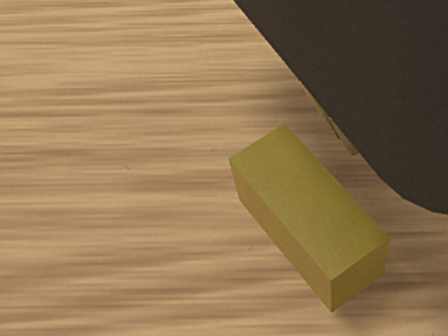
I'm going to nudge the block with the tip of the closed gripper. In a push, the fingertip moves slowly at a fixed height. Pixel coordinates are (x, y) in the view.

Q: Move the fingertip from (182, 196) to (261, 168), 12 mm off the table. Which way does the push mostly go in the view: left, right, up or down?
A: right

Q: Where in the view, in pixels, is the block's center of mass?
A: (307, 217)

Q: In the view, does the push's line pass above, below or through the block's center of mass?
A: Above it

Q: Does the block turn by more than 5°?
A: Yes.
